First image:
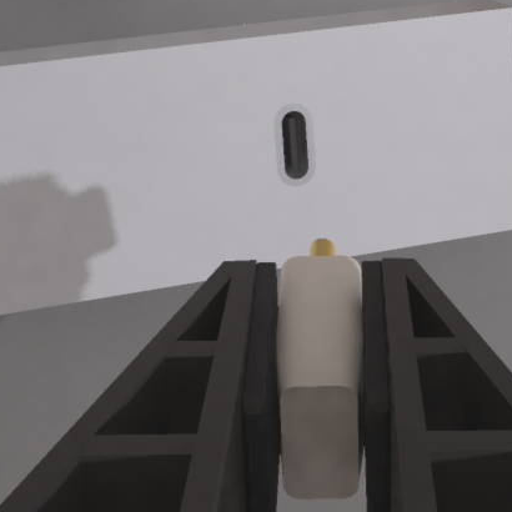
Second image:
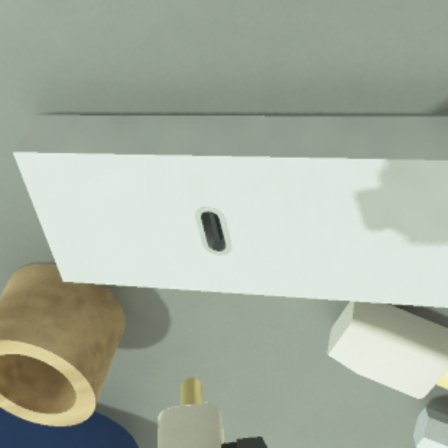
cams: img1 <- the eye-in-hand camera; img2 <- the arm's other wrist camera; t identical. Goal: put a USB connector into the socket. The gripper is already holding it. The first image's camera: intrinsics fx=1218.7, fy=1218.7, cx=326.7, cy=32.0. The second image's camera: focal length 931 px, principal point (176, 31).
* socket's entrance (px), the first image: (295, 145)
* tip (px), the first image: (323, 273)
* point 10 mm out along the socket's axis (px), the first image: (316, 166)
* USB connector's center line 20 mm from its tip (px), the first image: (320, 403)
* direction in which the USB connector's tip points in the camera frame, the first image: [0.01, -0.37, 0.93]
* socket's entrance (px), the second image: (213, 231)
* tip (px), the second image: (195, 402)
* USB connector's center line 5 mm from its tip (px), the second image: (195, 432)
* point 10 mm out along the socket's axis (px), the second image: (198, 280)
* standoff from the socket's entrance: 32.9 mm
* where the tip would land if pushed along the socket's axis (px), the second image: (246, 215)
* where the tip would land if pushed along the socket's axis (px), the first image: (250, 181)
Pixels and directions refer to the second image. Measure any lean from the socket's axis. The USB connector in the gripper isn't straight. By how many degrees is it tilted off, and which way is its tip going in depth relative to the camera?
17°, tip away from the camera
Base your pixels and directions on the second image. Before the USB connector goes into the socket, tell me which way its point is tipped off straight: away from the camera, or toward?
Away
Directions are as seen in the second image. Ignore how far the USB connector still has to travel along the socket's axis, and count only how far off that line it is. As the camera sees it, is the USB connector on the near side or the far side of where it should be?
the near side
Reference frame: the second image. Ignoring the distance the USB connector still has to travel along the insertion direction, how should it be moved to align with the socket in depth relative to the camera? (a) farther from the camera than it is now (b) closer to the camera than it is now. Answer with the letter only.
a
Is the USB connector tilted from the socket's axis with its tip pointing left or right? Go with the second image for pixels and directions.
left
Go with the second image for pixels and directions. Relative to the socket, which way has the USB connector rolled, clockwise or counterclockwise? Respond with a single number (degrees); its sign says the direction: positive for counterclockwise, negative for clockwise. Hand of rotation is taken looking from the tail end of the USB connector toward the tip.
-1
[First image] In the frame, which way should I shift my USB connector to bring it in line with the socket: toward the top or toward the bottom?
top
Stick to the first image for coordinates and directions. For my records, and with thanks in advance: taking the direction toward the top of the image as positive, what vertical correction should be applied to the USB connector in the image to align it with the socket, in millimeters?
+4.2 mm
